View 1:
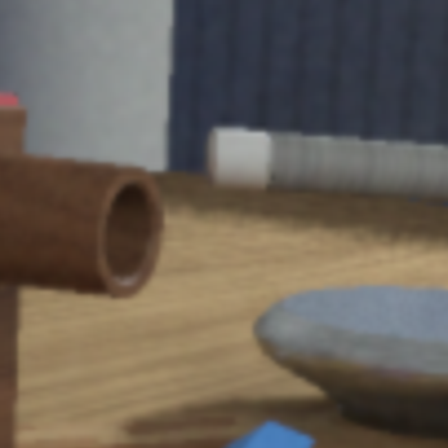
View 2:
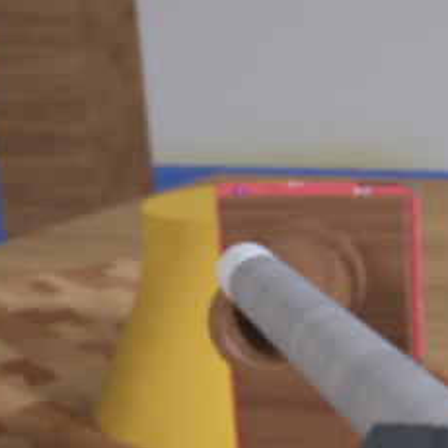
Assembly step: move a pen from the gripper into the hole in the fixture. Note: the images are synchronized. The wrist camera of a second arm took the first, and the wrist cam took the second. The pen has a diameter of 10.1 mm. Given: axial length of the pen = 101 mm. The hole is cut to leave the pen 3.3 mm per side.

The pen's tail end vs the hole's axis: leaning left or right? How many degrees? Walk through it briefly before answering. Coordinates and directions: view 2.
Leading end at (244, 270)
50 mm back along its center line: (342, 358)
If it were straight, that would be at (131, 377)
The difference has a component of 196.9 px right
At about 8.01 px/mm, that's 196.9 / 8.01 = 24.6 mm
Its tail end leans asin(24.6 / 50) = 29° that way, so its leading end points left
Answer: right, 29°
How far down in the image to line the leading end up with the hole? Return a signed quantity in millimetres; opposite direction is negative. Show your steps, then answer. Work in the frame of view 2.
Leading end at (244, 270), hole at (268, 325)
Gap along the axis ≈ 13.0 mm
Pushed straight in, it lands at (263, 252)
Its miss has a component of 72.8 px up in the image
Scale that way ≈ 5.12 px/mm
Offset = 72.8 / 5.12 = 14.2 mm
Answer: 14.2
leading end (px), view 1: (208, 157)
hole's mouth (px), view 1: (131, 232)
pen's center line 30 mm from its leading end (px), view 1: (385, 170)
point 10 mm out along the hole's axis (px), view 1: (186, 238)
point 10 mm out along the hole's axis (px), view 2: (254, 342)
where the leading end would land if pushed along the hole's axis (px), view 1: (135, 149)
